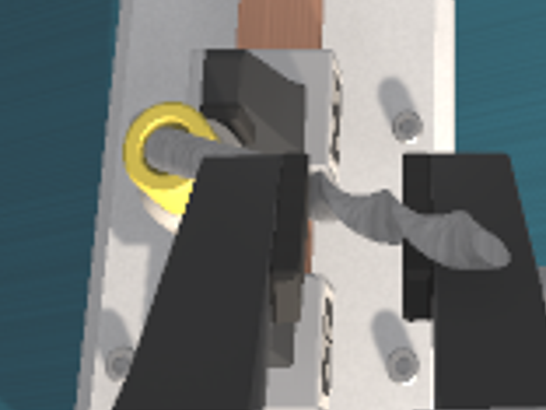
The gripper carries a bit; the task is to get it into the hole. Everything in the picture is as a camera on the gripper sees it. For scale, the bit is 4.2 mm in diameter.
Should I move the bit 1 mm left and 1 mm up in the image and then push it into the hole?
Not yet. Tilt the bit's rear end 37° left and 16° up in the image, pivoting on its leading end. Then make that move, and guide it straight in.
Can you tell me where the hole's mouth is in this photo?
[167, 146]
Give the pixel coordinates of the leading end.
[161, 147]
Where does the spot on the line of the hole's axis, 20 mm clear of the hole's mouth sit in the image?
[130, 107]
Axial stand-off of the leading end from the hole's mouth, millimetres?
Unclear from nearly end-on: probably 0 to 19 mm. A look from the side would settle it.
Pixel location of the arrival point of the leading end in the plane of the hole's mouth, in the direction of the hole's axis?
[172, 159]
